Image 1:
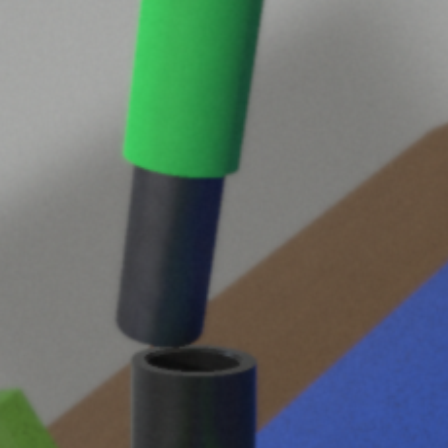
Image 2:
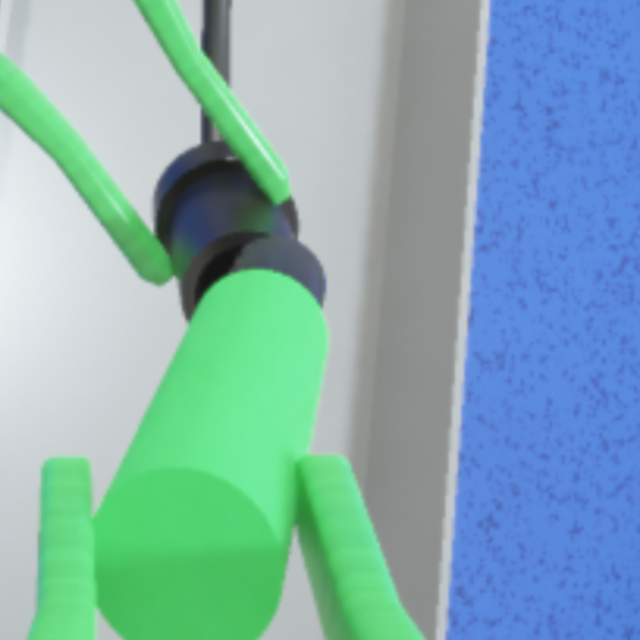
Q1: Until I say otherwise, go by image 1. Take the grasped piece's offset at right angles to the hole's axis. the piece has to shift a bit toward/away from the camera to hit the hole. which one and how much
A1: away, 0.8 mm
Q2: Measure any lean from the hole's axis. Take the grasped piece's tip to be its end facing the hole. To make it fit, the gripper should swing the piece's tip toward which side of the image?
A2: Right
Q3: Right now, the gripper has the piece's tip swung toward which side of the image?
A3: Left
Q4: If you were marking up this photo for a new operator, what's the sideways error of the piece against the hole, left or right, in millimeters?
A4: Left, 3.7 mm
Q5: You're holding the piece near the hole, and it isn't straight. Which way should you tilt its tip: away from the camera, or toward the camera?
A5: toward
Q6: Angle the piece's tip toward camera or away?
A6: toward
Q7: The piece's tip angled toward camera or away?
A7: away
